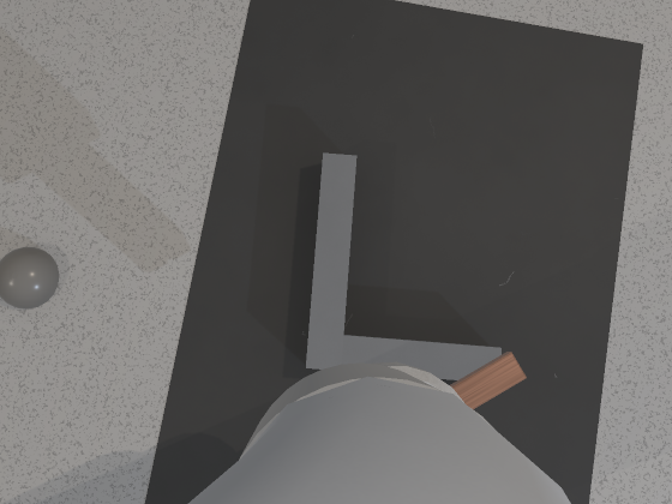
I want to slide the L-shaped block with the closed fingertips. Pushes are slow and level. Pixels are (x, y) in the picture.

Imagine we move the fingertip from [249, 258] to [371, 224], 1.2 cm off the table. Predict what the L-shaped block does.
It slides, and turns clockwise by about 30° (seen from above).
